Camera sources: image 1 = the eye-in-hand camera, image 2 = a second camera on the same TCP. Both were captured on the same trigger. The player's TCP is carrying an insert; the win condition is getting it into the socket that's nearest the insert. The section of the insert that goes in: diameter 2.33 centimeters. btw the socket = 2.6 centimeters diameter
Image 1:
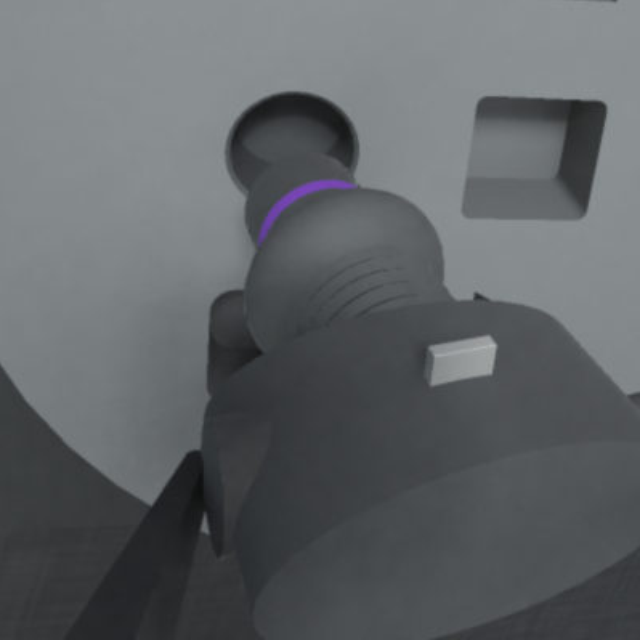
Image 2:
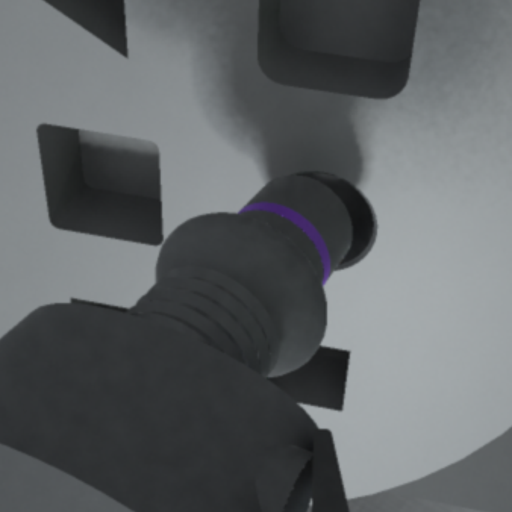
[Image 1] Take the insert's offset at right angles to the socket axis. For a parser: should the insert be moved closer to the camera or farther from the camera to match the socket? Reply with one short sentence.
It should be moved closer to the camera.
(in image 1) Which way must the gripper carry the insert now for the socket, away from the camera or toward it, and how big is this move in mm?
Toward the camera, 6.7 mm.
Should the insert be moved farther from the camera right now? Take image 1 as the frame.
No
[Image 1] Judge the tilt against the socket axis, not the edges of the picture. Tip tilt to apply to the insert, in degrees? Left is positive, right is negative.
-13.4°
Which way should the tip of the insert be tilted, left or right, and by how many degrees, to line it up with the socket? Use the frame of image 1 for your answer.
Right, 13.4 degrees
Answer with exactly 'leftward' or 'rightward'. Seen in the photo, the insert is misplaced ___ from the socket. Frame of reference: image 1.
rightward
